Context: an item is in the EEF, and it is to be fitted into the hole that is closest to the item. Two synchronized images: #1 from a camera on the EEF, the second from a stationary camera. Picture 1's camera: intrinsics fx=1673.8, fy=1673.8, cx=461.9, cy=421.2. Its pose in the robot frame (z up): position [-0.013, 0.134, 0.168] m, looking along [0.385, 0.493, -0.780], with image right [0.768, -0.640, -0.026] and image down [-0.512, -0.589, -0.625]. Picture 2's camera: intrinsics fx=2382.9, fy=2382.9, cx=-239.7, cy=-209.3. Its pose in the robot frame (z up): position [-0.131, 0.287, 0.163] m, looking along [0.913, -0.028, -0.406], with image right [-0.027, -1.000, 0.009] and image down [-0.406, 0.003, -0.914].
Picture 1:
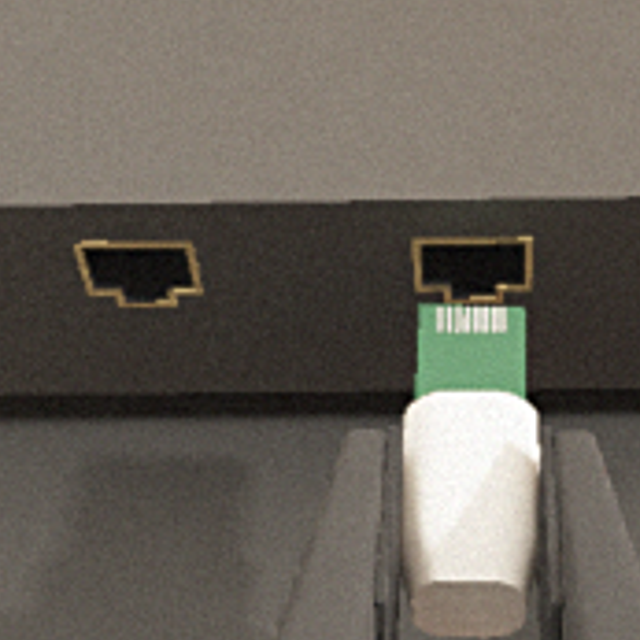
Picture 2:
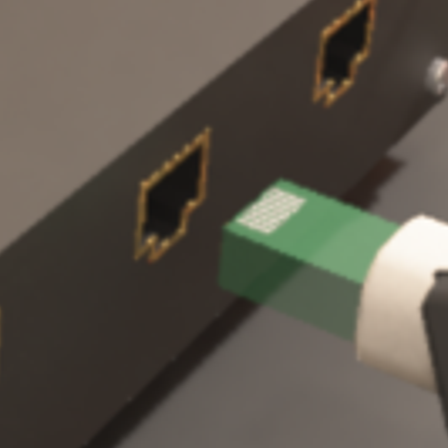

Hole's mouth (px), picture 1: (472, 264)
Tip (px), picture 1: (471, 324)
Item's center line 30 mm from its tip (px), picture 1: (469, 543)
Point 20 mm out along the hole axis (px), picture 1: (472, 398)
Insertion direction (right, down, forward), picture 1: [0.01, -0.78, 0.62]
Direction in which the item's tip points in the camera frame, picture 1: [0.01, -0.77, 0.63]
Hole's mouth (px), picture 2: (172, 193)
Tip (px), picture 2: (247, 231)
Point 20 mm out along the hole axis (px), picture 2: (355, 267)
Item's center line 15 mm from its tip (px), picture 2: (388, 287)
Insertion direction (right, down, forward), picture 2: [-0.78, -0.26, 0.57]
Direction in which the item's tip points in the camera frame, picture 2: [-0.78, -0.25, 0.58]
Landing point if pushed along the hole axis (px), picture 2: (171, 200)
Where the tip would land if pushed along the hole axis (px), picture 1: (472, 269)
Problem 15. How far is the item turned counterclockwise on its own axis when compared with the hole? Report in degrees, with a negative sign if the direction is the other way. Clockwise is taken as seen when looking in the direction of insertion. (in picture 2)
-1
